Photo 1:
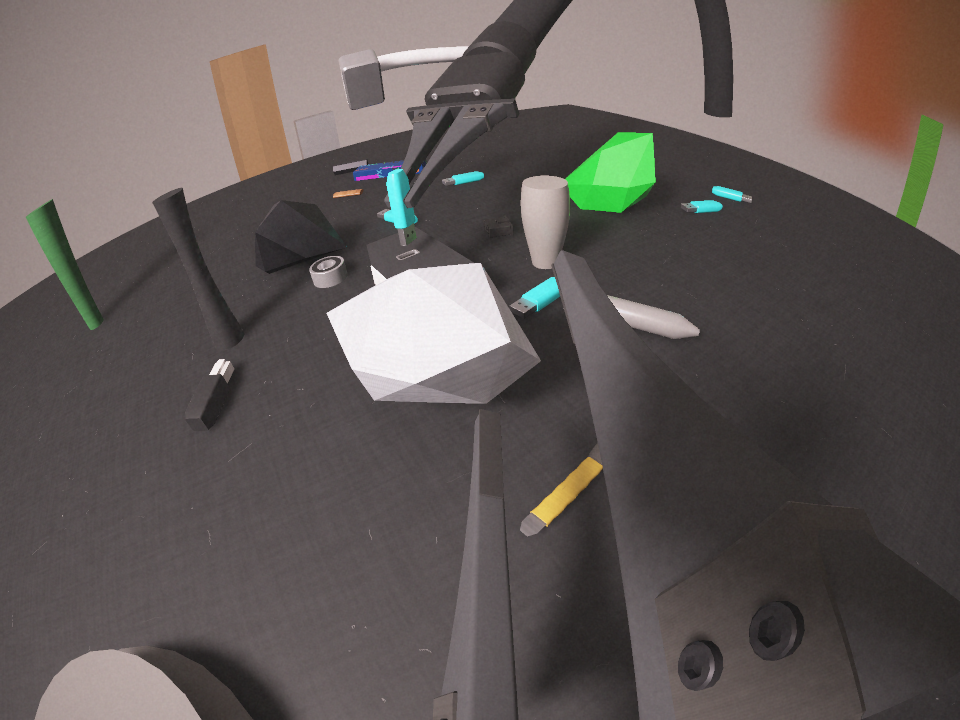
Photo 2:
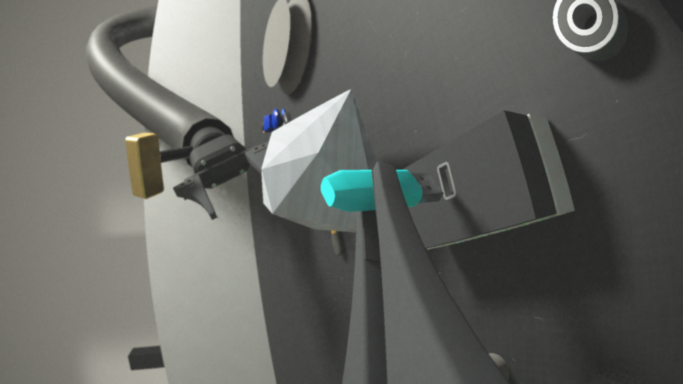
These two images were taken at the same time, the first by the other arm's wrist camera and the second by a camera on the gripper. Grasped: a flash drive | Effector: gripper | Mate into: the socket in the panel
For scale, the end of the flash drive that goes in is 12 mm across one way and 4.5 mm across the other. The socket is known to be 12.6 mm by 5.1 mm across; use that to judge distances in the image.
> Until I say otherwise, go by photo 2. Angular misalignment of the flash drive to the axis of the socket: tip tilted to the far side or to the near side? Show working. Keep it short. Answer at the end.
If it were straight, the flash drive would be seen about 47° from end-on
It's seen about 45° from end-on
Its rear end leans 47 - 45 = 2° to the near side, so its tip points to the far side
Answer: Far side
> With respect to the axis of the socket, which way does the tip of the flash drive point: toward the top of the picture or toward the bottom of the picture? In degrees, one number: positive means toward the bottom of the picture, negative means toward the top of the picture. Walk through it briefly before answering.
Tip at [433, 186]
30 mm back along its center line: [370, 189]
If it were straight, that would be at [368, 190]
The difference has a component of 0.7 px toward the top of the picture
At about 2.95 px/mm, that's 0.7 / 2.95 = 0.2 mm
Its rear end leans asin(0.2 / 30) = 0° that way
Answer: 0
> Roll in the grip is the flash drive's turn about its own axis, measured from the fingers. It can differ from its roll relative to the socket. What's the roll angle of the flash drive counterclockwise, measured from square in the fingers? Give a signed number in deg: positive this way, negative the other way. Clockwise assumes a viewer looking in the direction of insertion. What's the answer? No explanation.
0
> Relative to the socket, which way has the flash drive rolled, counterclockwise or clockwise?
Counterclockwise
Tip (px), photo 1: [408, 241]
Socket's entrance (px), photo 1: [407, 254]
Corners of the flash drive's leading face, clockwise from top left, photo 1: [400, 245], [410, 237], [416, 238], [406, 246]
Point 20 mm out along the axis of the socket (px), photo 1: [402, 226]
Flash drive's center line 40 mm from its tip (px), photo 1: [397, 181]
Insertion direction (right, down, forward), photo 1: [0.08, 0.75, 0.66]
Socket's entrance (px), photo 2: [446, 180]
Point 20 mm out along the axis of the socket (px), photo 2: [408, 182]
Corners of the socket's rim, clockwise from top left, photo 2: [438, 168], [446, 164], [454, 193], [445, 197]
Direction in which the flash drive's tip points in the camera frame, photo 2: [0.87, -0.04, 0.49]
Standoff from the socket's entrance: 8.2 mm
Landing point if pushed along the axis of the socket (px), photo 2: [447, 186]
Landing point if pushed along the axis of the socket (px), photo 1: [410, 253]
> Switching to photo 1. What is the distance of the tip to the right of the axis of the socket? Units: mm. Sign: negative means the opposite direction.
2.1
